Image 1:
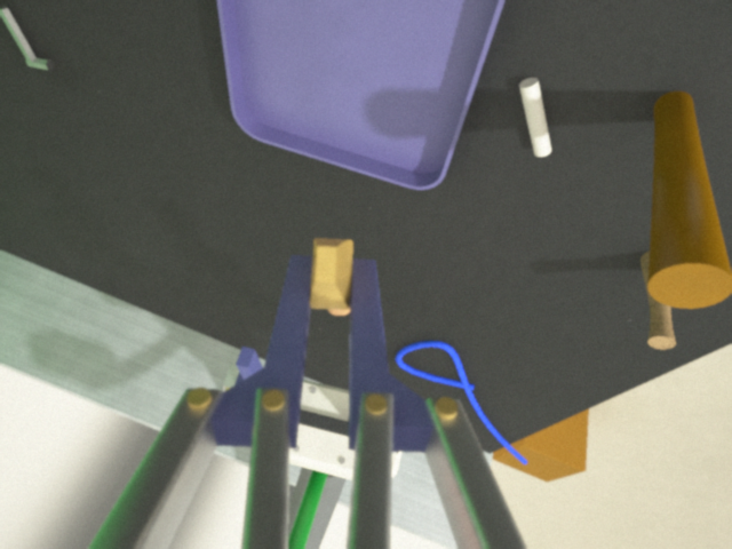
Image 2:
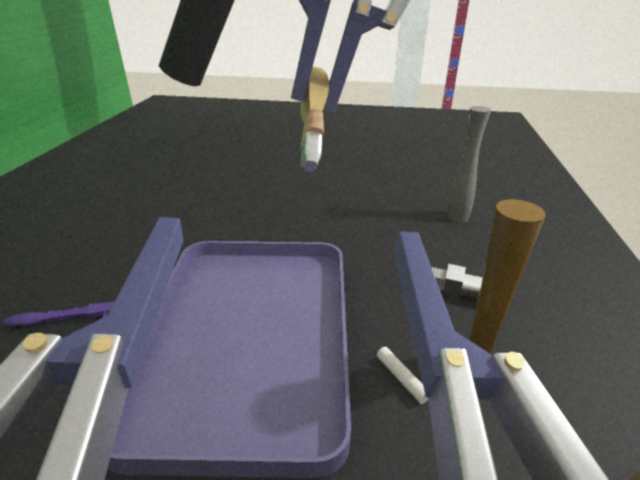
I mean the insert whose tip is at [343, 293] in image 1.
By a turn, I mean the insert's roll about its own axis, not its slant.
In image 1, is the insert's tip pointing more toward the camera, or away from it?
Away
